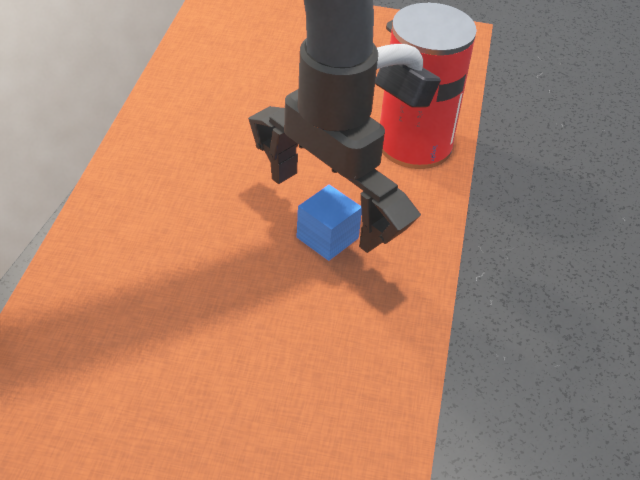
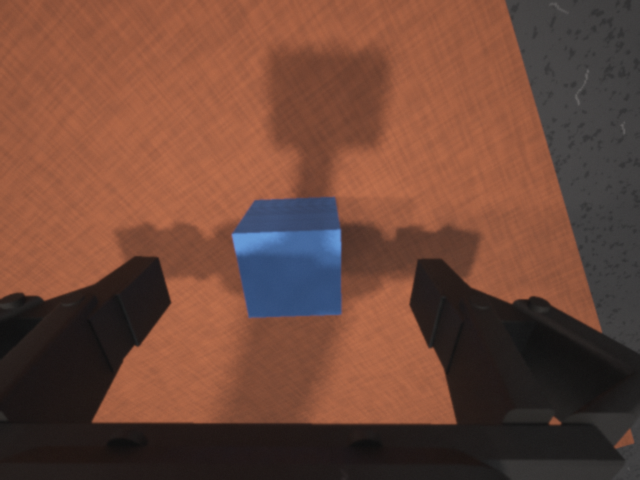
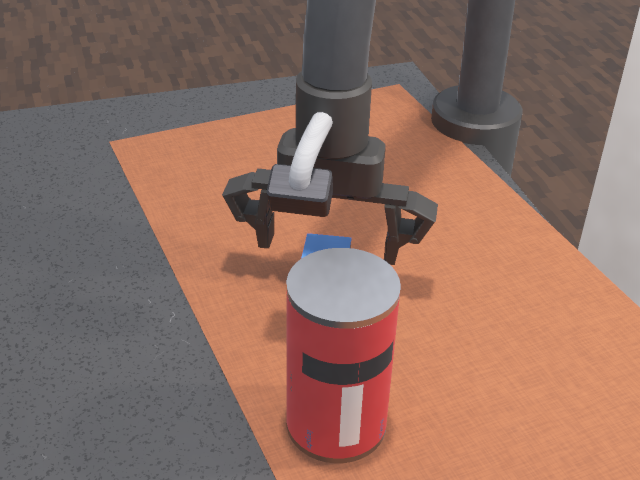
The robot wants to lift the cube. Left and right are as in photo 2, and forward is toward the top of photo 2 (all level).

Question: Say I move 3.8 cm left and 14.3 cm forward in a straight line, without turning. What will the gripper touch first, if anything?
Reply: The can
